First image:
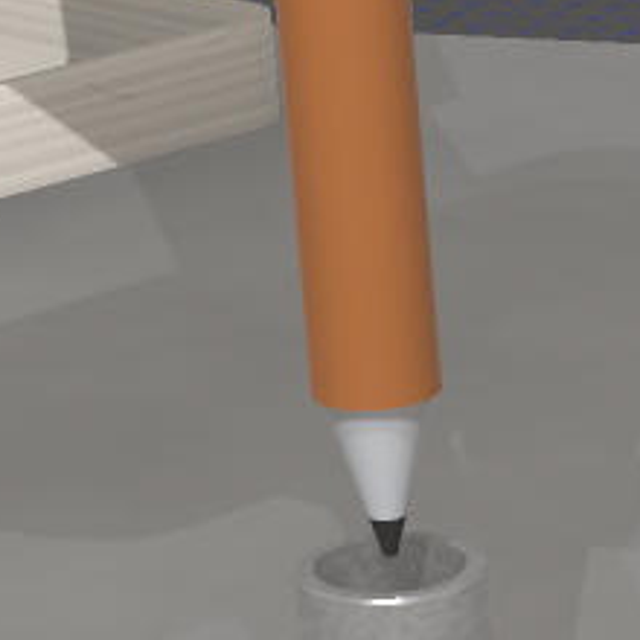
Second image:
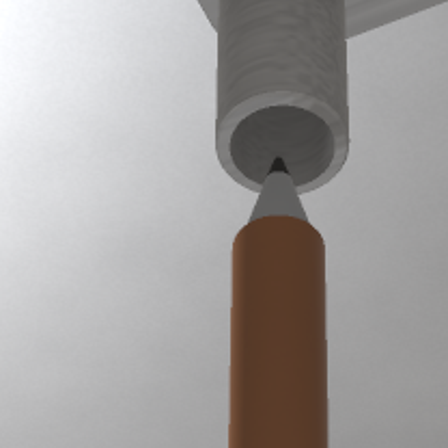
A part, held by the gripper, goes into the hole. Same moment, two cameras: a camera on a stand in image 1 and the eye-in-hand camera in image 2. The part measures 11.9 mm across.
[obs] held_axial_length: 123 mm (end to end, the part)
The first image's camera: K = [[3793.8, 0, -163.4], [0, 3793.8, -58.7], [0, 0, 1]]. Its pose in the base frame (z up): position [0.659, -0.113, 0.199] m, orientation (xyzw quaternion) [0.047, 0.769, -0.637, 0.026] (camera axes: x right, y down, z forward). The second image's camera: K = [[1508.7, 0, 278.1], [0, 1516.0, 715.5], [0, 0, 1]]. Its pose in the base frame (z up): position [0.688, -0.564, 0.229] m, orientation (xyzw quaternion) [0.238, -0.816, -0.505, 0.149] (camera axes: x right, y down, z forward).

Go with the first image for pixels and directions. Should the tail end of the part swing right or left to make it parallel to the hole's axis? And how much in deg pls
0°
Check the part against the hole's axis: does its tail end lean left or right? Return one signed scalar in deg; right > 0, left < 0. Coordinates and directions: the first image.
0
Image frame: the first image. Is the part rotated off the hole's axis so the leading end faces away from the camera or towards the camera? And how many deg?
0°
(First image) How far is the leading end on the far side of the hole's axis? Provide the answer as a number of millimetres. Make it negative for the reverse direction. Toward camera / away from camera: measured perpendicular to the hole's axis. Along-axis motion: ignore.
-1.0
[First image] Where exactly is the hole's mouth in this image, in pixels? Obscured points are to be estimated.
[389, 564]
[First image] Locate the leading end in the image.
[390, 554]
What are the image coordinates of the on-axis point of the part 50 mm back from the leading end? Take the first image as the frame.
[344, 21]
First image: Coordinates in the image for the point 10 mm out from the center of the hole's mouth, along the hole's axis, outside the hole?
[381, 460]
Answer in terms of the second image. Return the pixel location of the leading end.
[278, 160]
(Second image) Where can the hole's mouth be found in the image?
[282, 148]
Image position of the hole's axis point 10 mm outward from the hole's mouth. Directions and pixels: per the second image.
[282, 204]
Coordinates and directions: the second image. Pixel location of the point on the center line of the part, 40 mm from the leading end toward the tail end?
[278, 401]
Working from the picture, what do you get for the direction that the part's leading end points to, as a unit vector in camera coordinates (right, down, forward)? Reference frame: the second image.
[0.00, -0.89, 0.45]
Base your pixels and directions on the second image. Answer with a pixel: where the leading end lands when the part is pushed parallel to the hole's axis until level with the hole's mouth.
[278, 152]
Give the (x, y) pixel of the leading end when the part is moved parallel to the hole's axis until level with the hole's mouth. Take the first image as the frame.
[391, 568]
